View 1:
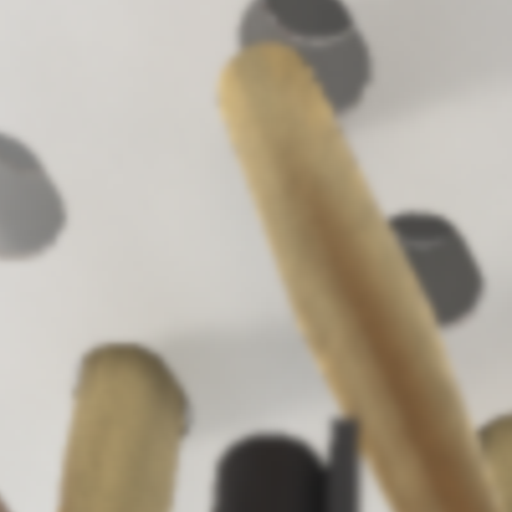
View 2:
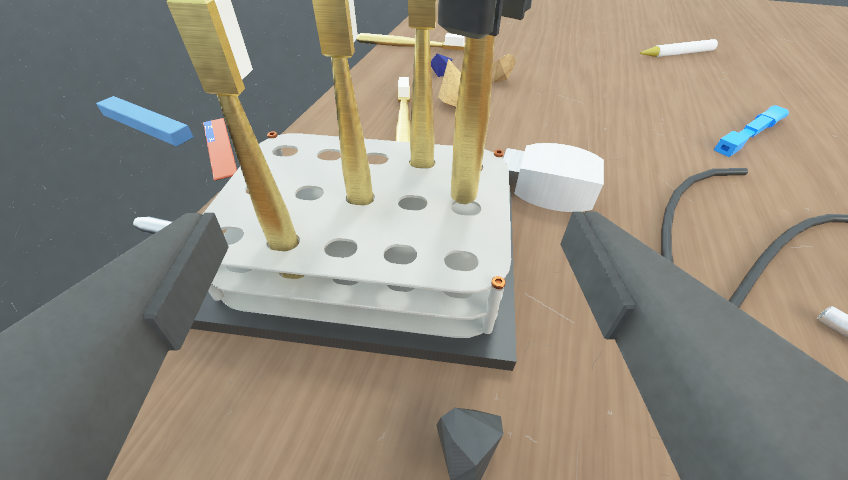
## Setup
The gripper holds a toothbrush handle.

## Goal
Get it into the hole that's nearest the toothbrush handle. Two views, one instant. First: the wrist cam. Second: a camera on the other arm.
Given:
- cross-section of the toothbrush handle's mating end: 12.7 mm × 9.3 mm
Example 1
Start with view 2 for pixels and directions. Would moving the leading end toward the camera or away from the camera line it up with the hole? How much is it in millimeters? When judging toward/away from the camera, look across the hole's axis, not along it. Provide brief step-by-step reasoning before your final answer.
View 2: leading end at [463, 199], hole at [466, 207]
View 1: leading end at [268, 94], hole at [305, 53]
Let g be the gap along the axis, d the offset away from view 2's camera, and s the offset to the right in view 2
s ≈ -1.8 mm
In view 2 it looks 3.7 mm out along the axis: 0.75 g + 0.66 d = 3.7
In view 1 it looks -3.3 mm across the axis (right is positive): -0.88 d - 0.48 s = -3.3
Solving: g = 0.8 mm, d = 4.7 mm
=> 4.7 mm toward
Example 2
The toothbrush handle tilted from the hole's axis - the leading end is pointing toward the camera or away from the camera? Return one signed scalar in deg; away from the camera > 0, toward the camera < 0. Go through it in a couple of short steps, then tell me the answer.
Leading end at [463, 199]
50 mm back along its center line: [472, 116]
If it were straight, that would be at [473, 101]
The difference has a component of 12.3 px toward the camera
At about 1.28 px/mm, that's 12.3 / 1.28 = 9.6 mm
Its rear end leans asin(9.6 / 50) = 11° that way, so its leading end points away from the camera
=> 11
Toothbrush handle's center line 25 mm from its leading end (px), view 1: [309, 190]
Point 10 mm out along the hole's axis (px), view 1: [303, 98]
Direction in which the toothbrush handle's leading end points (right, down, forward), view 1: [-0.17, -0.52, 0.84]
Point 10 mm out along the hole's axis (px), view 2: [468, 191]
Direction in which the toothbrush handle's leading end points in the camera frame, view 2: [0.02, 0.54, 0.84]
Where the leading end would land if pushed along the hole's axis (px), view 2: [463, 200]
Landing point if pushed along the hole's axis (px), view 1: [268, 91]
